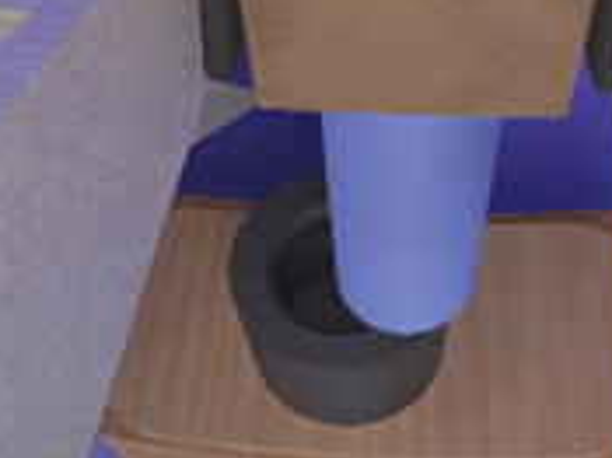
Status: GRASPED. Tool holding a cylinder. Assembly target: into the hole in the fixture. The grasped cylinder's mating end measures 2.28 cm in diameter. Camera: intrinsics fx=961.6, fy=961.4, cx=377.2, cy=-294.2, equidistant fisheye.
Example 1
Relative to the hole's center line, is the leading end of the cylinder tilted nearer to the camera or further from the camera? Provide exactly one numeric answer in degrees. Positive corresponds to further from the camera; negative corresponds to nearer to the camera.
0
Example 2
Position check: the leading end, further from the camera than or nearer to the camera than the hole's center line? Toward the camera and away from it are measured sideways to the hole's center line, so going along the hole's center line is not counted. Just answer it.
nearer
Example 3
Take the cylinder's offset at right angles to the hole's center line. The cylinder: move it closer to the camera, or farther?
Farther
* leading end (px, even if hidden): (405, 275)
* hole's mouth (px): (341, 266)
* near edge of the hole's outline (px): (341, 325)
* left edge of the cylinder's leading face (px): (345, 277)
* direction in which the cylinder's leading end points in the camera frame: [0.01, 0.84, 0.54]
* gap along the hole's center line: 13.5 mm
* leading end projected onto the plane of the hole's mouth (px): (404, 304)
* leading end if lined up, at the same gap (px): (338, 235)
